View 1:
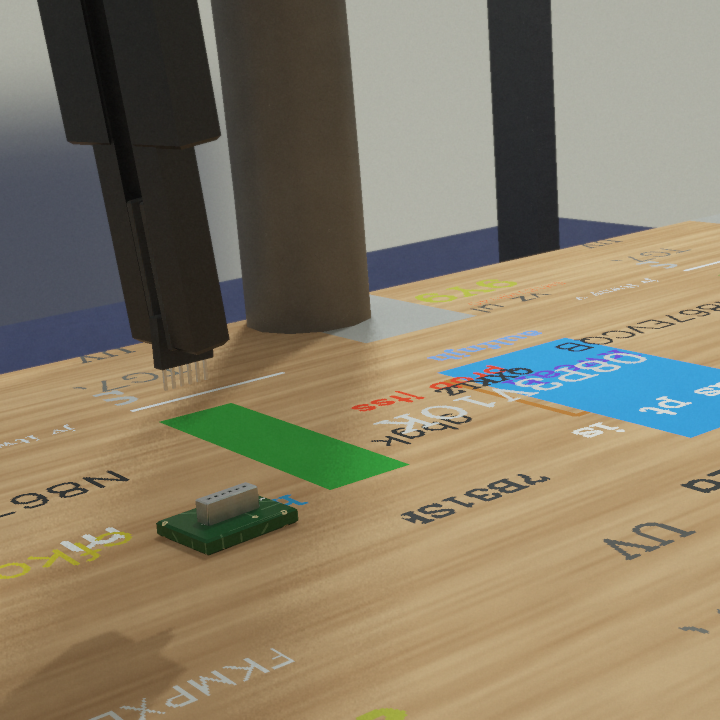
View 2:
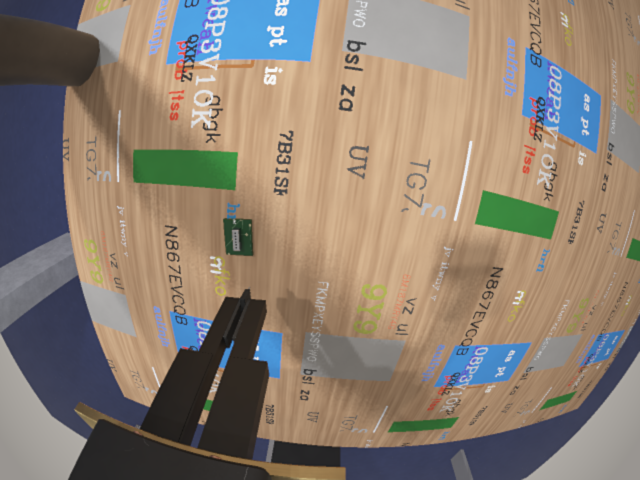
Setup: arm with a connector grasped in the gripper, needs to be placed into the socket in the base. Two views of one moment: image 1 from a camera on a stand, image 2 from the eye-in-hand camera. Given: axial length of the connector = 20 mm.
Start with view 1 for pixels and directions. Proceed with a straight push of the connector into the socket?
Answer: Not yet. Move the connector 8 mm to the right and 33 mm further from the camera. Then push it straight in.
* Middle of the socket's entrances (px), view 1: (226, 492)
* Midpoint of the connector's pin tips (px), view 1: (186, 384)
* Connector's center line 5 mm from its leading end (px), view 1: (184, 366)
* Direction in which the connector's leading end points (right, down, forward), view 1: [0.06, 0.97, 0.24]
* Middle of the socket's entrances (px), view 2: (235, 240)
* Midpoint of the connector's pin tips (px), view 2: (250, 294)
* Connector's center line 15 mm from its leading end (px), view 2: (245, 305)
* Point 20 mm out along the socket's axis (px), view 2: (227, 249)
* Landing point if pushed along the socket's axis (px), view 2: (263, 269)
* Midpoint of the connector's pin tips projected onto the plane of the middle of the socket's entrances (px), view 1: (202, 536)
